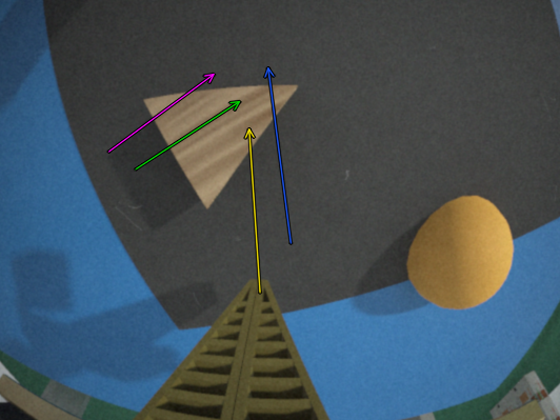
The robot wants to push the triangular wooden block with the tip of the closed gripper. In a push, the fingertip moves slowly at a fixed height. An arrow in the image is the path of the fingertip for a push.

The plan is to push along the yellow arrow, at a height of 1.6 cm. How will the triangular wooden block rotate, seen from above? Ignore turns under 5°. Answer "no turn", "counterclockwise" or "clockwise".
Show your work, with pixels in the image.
The push goes from [260, 292] to [249, 129].
In the image, it goes mostly up.
The center of mass is at [220, 127]. Projected to the push's height, it's at [215, 129].
The push's line passes right of the center of mass.
Pushing up, right of the center of mass, turns it counterclockwise.
Answer: counterclockwise
